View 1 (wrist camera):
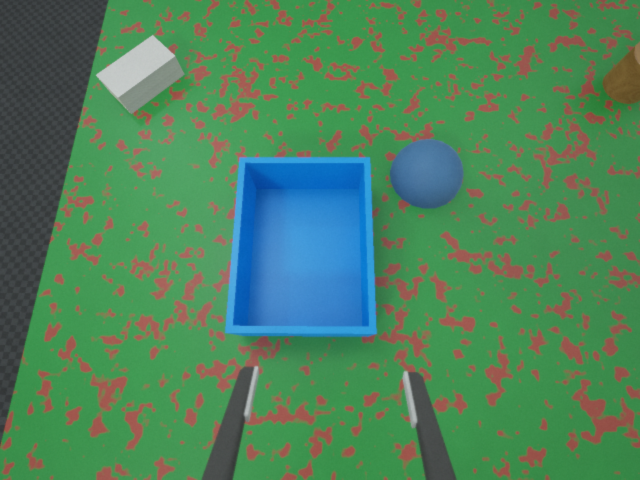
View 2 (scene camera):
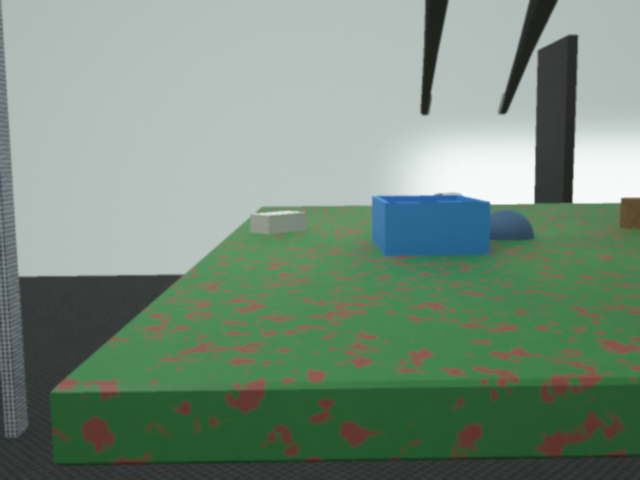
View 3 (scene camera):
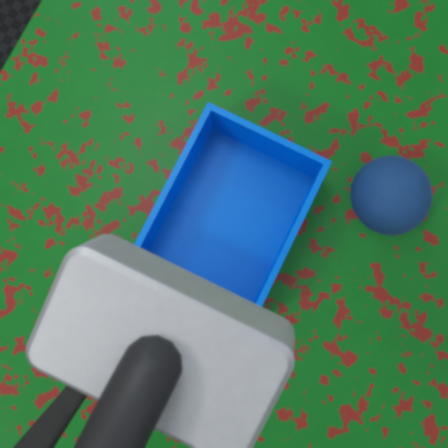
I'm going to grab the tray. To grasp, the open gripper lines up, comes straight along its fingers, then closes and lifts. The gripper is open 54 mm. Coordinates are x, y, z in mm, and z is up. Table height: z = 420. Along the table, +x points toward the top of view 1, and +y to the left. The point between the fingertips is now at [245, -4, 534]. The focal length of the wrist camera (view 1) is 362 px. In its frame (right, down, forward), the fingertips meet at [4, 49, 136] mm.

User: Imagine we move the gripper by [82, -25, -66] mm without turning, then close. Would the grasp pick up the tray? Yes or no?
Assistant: No

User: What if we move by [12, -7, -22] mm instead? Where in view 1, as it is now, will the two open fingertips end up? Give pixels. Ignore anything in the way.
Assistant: [284, 337] and [407, 341]

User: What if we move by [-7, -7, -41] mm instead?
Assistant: [287, 380] and [401, 383]

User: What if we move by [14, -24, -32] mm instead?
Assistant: [323, 333] and [438, 337]

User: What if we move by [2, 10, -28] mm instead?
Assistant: [247, 362] and [367, 366]

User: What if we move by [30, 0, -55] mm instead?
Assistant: [279, 306] and [378, 309]

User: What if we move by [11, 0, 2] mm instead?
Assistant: [259, 339] and [402, 344]

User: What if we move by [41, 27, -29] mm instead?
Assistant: [218, 276] and [329, 280]

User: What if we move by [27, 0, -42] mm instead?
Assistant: [276, 309] and [382, 312]
